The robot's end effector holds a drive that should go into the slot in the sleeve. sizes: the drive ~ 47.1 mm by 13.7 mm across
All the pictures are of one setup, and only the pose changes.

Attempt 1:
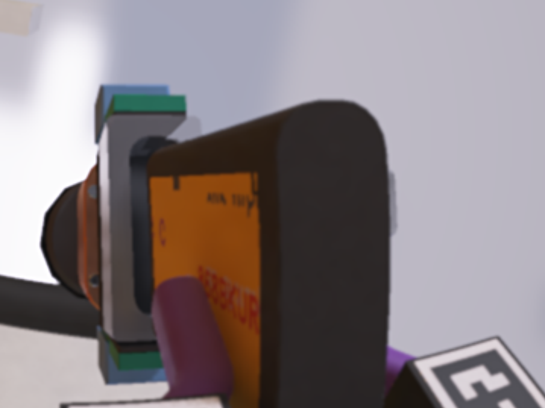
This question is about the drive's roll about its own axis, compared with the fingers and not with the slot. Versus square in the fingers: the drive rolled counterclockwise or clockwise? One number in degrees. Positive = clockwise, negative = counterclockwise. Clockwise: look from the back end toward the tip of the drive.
-2.5
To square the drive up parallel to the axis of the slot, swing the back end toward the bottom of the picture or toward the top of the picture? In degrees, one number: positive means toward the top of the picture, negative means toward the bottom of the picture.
11.3
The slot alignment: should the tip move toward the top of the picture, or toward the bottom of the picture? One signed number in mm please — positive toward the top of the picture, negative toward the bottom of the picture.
7.3

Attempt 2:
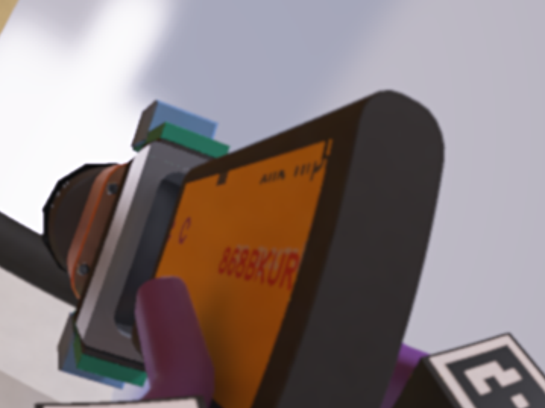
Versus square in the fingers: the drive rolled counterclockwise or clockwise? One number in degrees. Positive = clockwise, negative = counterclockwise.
20.0
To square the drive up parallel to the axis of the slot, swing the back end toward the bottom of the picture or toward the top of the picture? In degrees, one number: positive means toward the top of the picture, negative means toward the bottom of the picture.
0.0
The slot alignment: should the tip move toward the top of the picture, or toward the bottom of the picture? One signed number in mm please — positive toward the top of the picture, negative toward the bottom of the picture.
0.2
